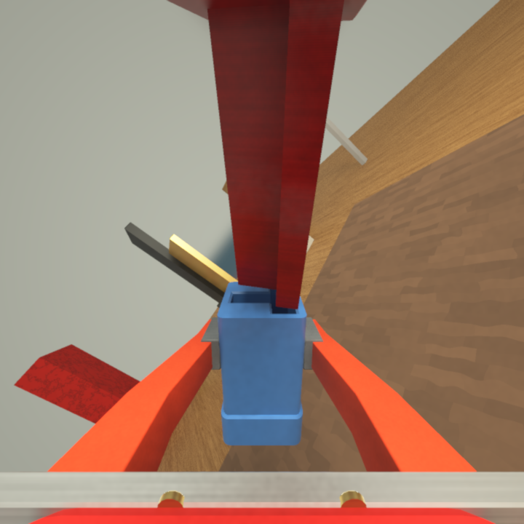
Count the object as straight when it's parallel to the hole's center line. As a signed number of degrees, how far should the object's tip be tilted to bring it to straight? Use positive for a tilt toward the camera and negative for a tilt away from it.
+22.1°
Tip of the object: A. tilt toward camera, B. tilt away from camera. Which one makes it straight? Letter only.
A
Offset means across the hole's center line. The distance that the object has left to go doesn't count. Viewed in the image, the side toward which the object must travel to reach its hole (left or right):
Left
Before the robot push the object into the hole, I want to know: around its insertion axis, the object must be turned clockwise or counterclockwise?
Counterclockwise
